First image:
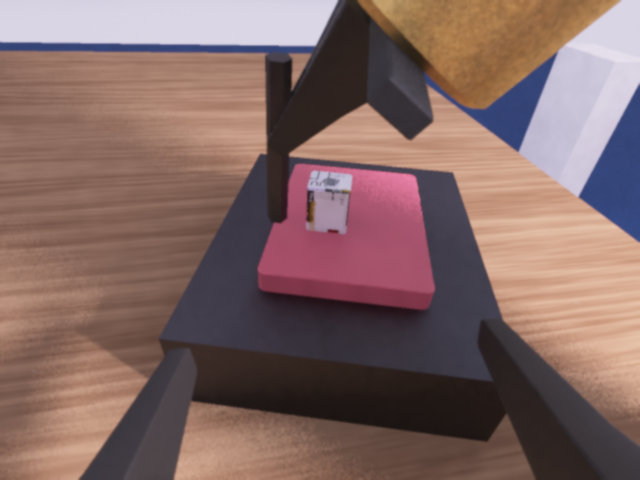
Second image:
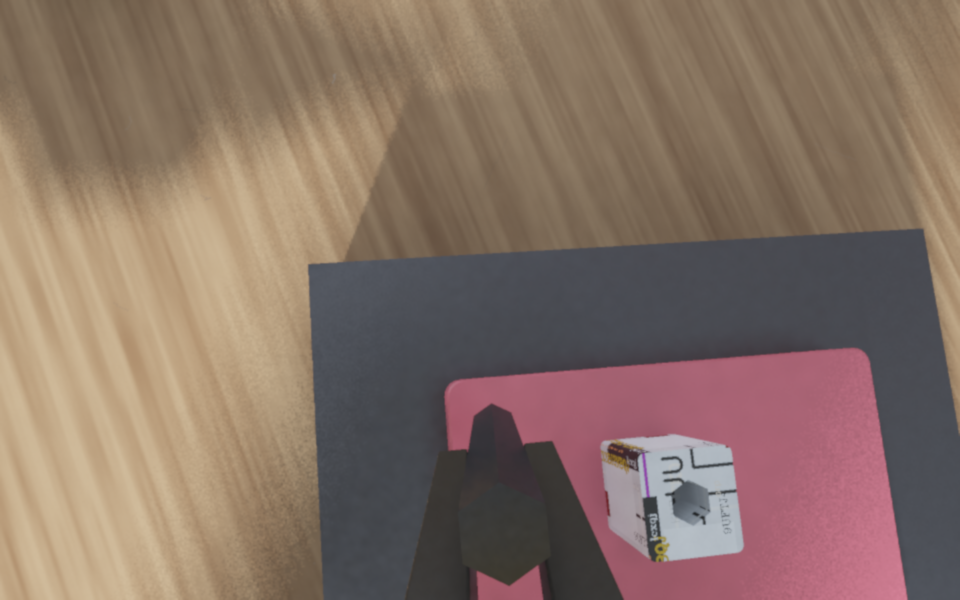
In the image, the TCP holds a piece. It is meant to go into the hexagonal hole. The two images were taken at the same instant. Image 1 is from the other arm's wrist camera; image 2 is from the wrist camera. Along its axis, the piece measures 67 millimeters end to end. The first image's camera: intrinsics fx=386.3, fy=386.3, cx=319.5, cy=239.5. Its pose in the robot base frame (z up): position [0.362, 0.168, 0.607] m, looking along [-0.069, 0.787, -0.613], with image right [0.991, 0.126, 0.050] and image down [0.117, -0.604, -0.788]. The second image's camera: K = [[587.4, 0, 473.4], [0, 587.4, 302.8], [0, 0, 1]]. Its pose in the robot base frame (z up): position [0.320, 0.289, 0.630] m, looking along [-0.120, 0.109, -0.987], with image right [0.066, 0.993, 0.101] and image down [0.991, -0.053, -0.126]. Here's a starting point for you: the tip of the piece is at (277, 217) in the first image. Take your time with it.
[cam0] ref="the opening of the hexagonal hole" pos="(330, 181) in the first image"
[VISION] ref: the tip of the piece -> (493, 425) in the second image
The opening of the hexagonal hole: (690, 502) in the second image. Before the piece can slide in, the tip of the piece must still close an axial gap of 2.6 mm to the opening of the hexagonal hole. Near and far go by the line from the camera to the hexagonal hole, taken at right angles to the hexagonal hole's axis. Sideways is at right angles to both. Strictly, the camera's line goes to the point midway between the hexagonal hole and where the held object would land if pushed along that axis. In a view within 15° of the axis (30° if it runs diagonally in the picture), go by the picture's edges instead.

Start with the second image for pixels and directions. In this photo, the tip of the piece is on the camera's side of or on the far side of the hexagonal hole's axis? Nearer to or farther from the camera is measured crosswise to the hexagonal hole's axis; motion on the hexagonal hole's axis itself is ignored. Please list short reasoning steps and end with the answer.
The second image: leading end at (493, 425), hexagonal hole at (690, 502)
The first image: leading end at (277, 217), hexagonal hole at (330, 181)
Let g be the gap along the axis, d the offset away from the second image's camera, and s the offset downward in the second image
s ≈ 3.0 mm
In the second image it looks -38.6 mm out along the axis: 0.46 g + 0.89 d - 0.02 s = -38.6
In the first image it looks -16.8 mm out along the axis: 0.87 g + 0.41 d - 0.27 s = -16.8
Solving: g = 2.7 mm, d = -44.7 mm
Answer: camera's side

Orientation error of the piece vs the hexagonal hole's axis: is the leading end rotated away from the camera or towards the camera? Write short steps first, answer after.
Leading end at (493, 425)
50 mm back along its center line: (499, 485)
If it were straight, that would be at (551, 458)
The difference has a component of 35.8 px towards the camera
At about 8.54 px/mm, that's 35.8 / 8.54 = 4.2 mm
Its tail end leans asin(4.2 / 50) = 5° that way, so its leading end points away from the camera
Answer: away

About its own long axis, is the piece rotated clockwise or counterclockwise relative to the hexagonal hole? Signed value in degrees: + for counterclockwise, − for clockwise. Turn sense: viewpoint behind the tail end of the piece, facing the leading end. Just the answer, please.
+1

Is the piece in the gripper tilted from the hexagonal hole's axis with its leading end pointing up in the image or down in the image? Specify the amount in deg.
up, 6°
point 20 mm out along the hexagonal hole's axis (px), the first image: (333, 145)
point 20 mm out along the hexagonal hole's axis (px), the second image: (744, 526)
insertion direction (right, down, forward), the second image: [-0.10, 0.13, 0.99]
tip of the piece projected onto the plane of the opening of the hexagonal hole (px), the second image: (491, 424)
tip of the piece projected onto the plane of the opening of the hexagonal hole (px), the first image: (277, 222)
